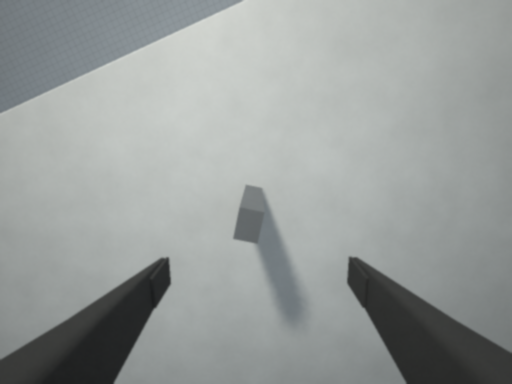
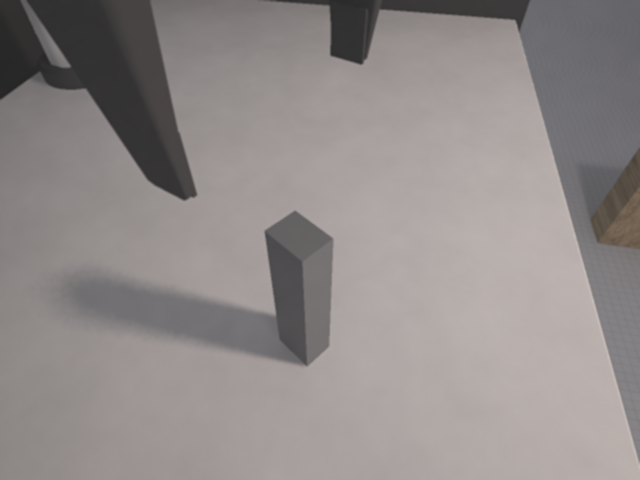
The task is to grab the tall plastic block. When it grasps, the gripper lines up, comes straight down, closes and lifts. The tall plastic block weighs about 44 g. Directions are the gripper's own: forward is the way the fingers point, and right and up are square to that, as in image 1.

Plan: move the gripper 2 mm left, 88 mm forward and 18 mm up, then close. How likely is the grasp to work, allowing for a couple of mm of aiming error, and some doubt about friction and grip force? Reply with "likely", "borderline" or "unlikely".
borderline
